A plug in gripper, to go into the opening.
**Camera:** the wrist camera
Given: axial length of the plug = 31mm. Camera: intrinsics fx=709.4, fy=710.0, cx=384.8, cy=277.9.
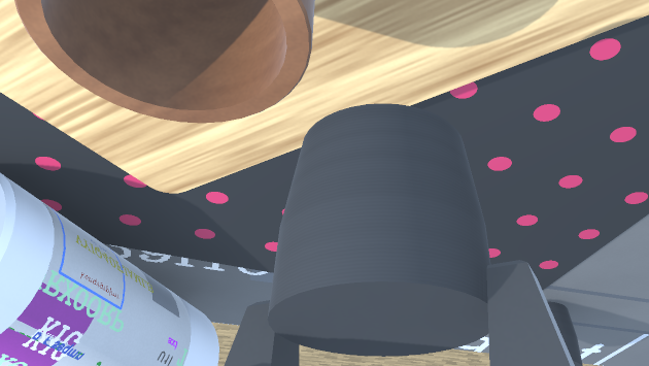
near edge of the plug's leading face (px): [398, 104]
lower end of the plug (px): [383, 152]
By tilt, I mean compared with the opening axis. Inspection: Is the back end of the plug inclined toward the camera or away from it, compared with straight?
The back end is inclined 3.8° away from the camera.
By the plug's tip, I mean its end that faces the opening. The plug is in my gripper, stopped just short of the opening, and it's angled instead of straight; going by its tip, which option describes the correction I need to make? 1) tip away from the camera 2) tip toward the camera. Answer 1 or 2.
1
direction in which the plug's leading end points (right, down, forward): [0.00, -0.92, 0.38]
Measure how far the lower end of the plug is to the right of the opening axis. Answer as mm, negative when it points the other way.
34
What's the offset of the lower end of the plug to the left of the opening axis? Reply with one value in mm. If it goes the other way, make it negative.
-34
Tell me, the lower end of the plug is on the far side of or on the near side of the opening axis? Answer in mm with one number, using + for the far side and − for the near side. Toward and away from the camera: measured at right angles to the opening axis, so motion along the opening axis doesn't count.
18
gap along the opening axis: 3 mm
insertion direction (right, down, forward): [0.00, -0.90, 0.44]
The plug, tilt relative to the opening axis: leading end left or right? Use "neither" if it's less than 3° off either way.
neither
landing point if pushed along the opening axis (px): [383, 138]
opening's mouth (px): [168, 33]
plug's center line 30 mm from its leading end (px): [382, 318]
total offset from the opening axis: 39 mm
